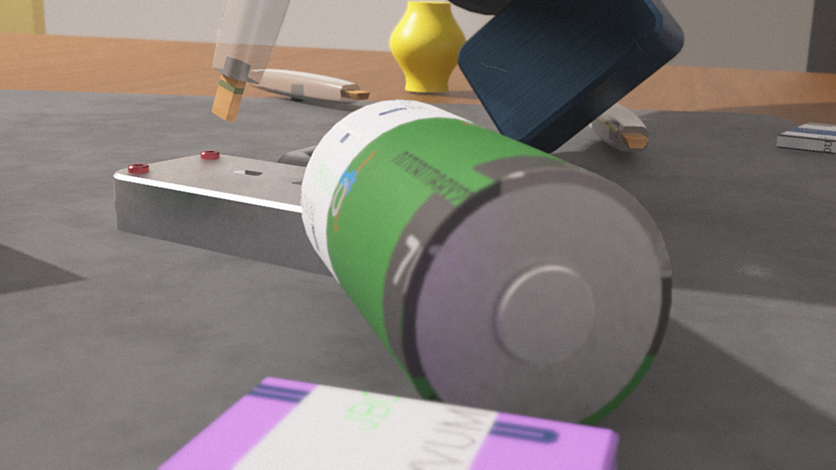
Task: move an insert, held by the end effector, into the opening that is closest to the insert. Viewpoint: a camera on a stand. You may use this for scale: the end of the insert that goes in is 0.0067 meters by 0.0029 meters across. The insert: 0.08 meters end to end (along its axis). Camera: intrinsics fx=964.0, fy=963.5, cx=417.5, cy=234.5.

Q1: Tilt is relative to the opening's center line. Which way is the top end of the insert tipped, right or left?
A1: It's tipped right.
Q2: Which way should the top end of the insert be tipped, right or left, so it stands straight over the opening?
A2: It should be tipped left.
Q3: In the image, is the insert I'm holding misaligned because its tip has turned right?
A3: No
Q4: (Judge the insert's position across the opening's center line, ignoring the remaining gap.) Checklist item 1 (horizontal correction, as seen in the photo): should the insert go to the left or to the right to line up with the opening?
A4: Right
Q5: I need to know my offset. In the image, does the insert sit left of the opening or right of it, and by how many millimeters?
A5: Left of it, 4.9 mm
